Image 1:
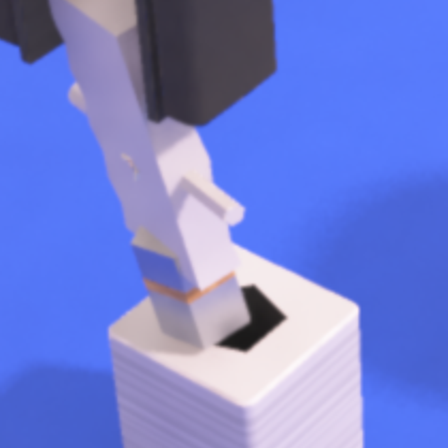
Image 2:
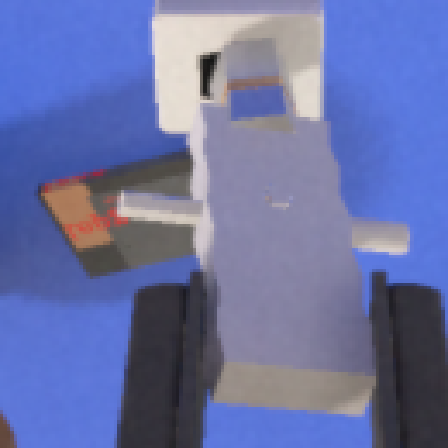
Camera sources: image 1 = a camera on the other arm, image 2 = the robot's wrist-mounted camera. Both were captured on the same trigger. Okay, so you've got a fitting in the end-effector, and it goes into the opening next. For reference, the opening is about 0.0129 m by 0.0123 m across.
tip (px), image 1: [207, 319]
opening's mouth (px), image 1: [233, 317]
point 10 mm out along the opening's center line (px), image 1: [228, 255]
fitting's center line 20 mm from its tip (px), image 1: [166, 194]
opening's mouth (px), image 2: [239, 76]
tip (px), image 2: [249, 67]
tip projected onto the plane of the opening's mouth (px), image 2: [249, 61]
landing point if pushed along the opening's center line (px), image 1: [208, 325]
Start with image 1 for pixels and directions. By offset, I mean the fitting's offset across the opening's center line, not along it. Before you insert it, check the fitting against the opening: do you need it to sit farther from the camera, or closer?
Farther
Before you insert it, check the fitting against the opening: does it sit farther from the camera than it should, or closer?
Closer
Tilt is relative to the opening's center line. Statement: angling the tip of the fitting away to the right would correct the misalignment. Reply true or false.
false
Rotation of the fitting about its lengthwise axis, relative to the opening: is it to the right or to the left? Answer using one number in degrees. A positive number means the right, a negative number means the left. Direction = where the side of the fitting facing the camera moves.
-16.2
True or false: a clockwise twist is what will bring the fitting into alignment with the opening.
False
